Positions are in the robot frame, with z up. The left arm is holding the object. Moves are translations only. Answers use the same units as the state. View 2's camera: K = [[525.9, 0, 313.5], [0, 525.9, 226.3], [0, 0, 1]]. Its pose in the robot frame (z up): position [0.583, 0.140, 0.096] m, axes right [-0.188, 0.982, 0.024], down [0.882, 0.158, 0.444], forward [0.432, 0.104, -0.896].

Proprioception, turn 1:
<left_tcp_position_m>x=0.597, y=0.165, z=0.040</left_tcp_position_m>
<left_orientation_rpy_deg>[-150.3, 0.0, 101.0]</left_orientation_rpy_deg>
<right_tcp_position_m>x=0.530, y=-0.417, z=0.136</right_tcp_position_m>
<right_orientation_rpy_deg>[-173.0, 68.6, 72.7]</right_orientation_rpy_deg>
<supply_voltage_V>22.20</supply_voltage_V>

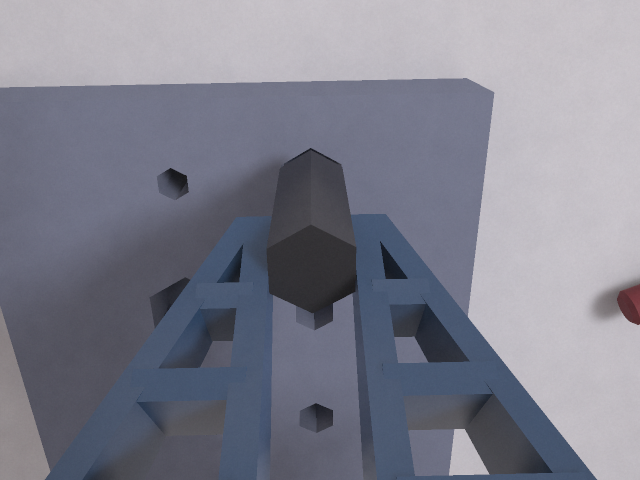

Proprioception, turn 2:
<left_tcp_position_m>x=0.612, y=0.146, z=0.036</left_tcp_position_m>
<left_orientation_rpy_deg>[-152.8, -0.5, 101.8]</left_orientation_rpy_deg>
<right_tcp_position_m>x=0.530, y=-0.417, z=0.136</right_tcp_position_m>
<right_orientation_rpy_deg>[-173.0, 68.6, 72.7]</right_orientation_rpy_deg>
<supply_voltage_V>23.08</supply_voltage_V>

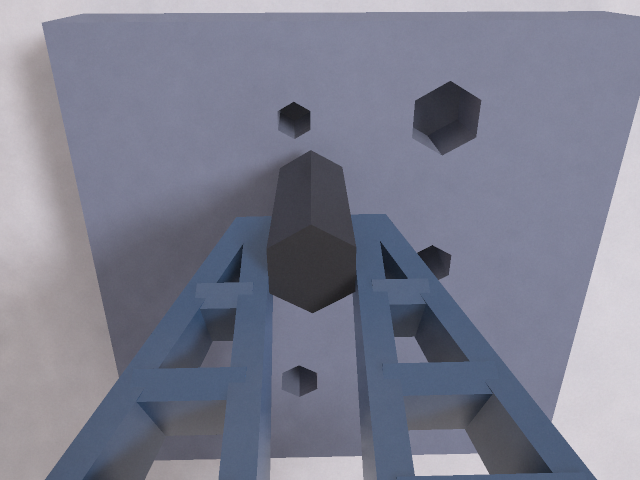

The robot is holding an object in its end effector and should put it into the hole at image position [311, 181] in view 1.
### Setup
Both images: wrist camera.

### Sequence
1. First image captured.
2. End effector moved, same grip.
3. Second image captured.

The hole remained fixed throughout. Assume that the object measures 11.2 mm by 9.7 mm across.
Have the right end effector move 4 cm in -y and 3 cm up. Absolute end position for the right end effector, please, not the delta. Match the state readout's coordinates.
x=0.530, y=-0.457, z=0.166
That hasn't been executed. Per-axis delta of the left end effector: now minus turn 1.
x=0.015, y=-0.019, z=-0.004
